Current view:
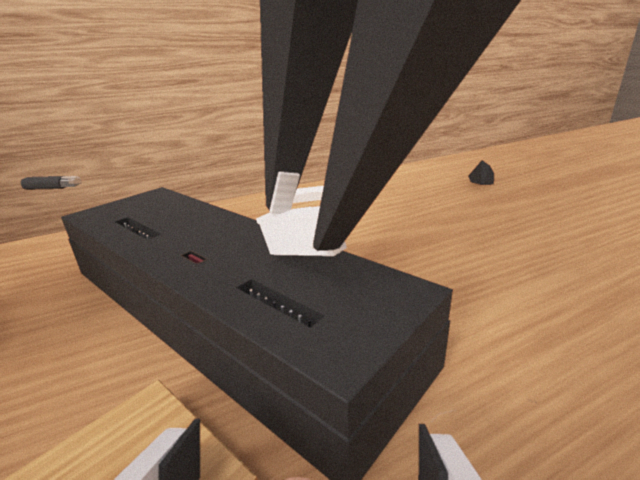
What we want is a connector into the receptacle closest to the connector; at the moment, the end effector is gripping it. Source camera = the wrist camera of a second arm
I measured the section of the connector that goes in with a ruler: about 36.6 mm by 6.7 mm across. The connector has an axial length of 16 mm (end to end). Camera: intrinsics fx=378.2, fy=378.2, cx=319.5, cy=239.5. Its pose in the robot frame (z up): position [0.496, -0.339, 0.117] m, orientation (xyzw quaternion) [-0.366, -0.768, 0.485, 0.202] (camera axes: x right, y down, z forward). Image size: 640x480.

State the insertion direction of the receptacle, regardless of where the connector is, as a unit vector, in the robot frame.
[0.00, 0.00, -1.00]
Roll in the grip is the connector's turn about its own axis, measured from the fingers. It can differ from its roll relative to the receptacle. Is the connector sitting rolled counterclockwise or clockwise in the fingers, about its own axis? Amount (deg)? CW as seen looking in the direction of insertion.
counterclockwise, 14.1°
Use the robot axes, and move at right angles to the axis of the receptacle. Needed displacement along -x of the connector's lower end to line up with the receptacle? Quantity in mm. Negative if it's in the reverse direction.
-17.9
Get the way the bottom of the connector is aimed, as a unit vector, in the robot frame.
[-0.02, 0.32, -0.95]
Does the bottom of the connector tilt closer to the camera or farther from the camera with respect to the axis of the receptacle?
closer
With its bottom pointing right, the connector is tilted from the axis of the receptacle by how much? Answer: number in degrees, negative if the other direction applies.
+13.5
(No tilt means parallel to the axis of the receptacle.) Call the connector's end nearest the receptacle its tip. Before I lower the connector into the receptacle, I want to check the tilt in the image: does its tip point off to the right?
Yes
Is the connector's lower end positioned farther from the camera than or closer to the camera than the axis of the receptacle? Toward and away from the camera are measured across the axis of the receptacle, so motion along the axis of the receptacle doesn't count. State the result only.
farther
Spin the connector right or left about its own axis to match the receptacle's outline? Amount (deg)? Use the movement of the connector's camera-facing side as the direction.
right, 3.0°
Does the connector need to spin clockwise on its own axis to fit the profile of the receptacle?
no
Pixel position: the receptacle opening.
x=277, y=300
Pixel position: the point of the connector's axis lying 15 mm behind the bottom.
x=293, y=213
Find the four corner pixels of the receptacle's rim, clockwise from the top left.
x=235, y=287, x=251, y=278, x=325, y=316, x=310, y=327
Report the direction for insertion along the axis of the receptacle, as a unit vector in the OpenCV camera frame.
[0.04, 0.89, 0.45]
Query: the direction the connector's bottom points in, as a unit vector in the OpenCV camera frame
[0.30, 0.92, 0.25]
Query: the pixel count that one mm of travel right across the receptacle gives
2.9
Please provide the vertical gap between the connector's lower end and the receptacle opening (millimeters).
11.0 mm
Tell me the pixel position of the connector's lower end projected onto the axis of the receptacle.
x=274, y=274
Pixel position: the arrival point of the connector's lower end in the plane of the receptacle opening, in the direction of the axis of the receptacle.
x=307, y=276
